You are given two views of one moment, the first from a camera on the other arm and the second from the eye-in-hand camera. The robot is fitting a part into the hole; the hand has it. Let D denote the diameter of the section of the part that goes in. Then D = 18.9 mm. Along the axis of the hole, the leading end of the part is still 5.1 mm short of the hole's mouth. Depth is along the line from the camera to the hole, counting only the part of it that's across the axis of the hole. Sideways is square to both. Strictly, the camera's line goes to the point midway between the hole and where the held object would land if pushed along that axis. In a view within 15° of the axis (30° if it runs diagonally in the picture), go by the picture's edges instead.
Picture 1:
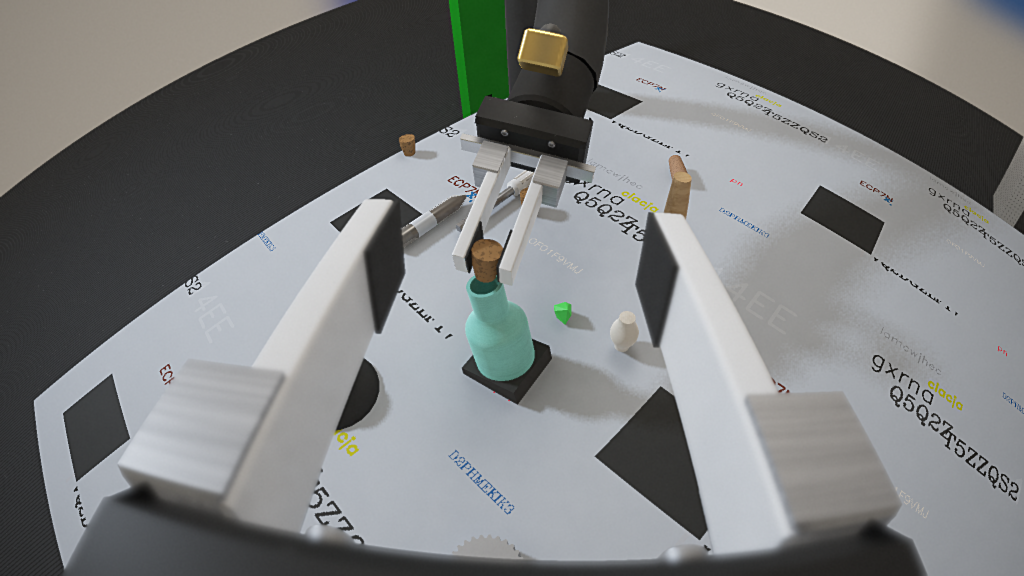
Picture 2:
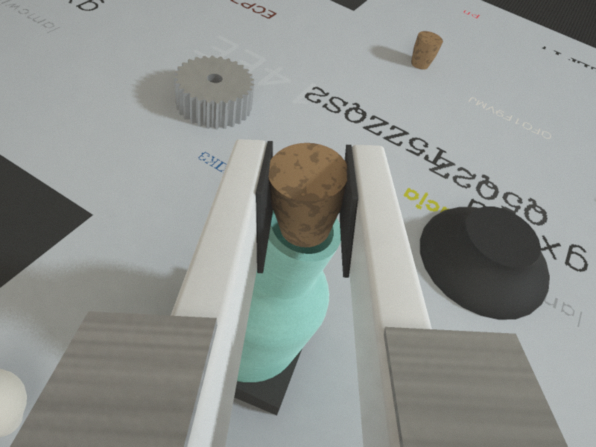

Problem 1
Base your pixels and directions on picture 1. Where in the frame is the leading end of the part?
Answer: (485, 274)
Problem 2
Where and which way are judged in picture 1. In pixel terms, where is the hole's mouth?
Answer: (484, 284)
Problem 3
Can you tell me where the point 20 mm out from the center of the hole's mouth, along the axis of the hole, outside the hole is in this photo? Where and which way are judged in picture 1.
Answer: (477, 261)
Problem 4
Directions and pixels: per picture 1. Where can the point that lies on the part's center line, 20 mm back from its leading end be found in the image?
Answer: (487, 253)
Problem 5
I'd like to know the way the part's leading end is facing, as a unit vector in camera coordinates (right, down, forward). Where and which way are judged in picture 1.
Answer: [-0.09, 0.65, 0.75]
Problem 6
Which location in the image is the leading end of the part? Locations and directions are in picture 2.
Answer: (305, 226)
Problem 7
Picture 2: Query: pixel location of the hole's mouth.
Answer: (302, 225)
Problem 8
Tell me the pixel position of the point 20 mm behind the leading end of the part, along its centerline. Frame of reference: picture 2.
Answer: (307, 178)
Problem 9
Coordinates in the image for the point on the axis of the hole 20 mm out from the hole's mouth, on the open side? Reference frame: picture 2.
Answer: (325, 183)
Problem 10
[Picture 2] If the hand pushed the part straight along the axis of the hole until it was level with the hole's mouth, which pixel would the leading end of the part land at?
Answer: (300, 236)
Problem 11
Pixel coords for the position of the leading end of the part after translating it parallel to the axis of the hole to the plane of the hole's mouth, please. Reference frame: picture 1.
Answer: (487, 280)
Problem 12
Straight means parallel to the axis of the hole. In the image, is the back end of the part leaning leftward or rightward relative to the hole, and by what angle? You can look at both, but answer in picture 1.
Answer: Rightward, 13°
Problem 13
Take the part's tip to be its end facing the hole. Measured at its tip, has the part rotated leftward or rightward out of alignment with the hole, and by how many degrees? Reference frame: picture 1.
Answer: Leftward, 13°
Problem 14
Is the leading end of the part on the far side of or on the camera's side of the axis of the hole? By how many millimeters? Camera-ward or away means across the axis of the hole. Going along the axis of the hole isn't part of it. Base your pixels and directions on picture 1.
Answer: far side, 3 mm
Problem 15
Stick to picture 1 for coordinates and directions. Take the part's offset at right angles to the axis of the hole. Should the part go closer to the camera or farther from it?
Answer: Closer
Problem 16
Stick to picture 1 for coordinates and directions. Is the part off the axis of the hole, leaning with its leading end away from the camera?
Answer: yes
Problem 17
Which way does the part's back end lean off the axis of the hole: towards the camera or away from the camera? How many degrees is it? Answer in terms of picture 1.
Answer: towards, 9 degrees
